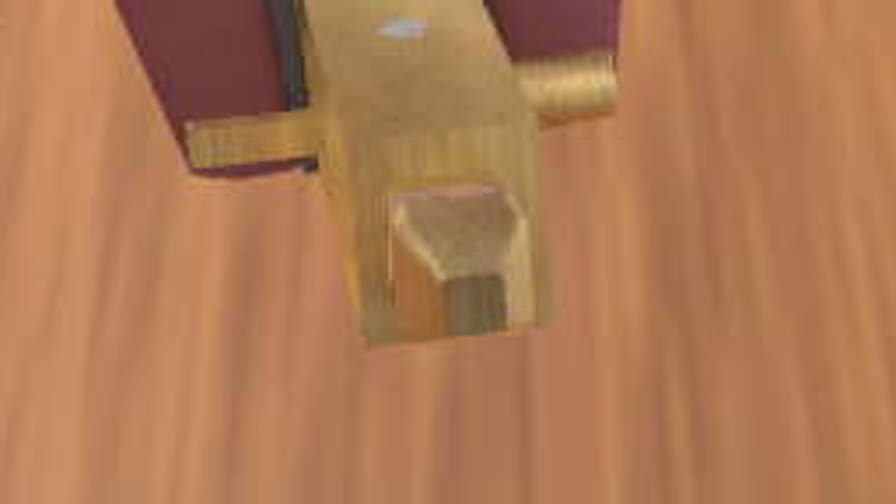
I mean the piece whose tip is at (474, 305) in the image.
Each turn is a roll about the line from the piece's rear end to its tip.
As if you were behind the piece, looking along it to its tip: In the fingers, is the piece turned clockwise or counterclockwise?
counterclockwise
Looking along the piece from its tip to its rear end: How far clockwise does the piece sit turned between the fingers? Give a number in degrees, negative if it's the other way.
5
